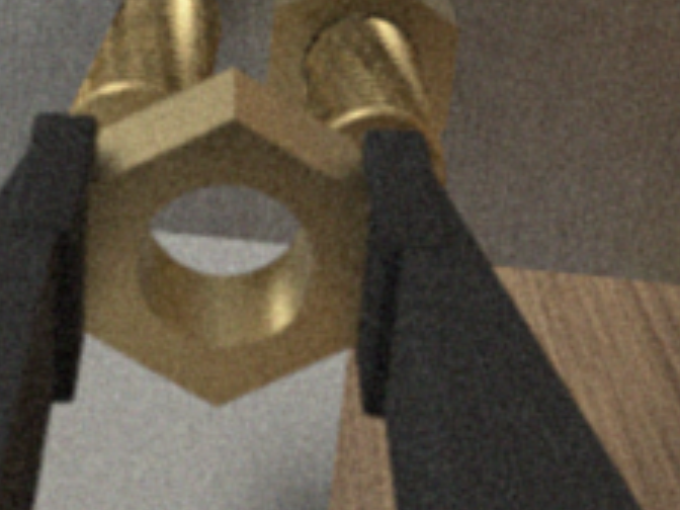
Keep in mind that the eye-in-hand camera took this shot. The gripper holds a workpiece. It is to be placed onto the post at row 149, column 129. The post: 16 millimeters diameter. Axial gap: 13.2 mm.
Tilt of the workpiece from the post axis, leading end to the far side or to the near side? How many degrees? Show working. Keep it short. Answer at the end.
If it were straight, the workpiece would be seen about 24° from end-on
It's seen about 26° from end-on
Its rear end leans 26 - 24 = 2° to the far side, so its leading end points to the near side
So: 2 degrees to the near side
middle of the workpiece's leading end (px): (225, 202)
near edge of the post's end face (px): (141, 90)
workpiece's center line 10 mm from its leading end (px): (225, 248)
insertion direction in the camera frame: [0.04, -0.23, 0.97]
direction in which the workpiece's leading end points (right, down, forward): [-0.01, -0.25, 0.97]
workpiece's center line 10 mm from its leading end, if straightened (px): (219, 246)
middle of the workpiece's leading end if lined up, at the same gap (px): (113, 198)
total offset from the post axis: 11.4 mm
